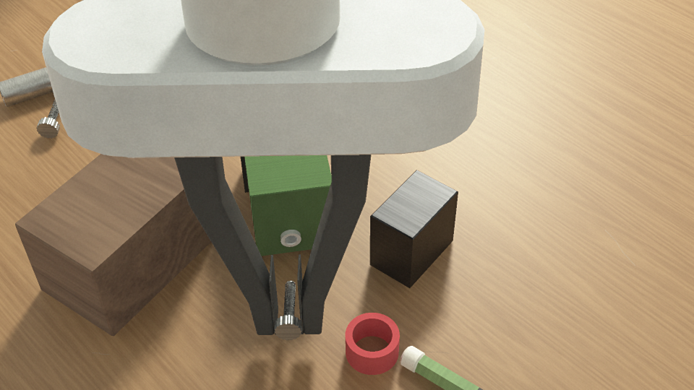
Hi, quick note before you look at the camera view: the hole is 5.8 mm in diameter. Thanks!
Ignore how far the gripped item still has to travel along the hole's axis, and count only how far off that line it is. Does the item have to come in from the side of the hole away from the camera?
No
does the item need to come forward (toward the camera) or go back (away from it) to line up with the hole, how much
back, 4.8 mm
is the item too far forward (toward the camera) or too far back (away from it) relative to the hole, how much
too far forward, 4.8 mm
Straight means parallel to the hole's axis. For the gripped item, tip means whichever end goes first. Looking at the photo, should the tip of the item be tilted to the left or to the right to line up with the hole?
To the left.
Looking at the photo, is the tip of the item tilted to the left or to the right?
To the right.
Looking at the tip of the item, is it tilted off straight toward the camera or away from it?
Away
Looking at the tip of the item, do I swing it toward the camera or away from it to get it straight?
Toward
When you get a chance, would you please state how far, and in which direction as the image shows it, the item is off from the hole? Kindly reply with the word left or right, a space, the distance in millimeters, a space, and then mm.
left 3.6 mm
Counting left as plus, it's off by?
3.6 mm
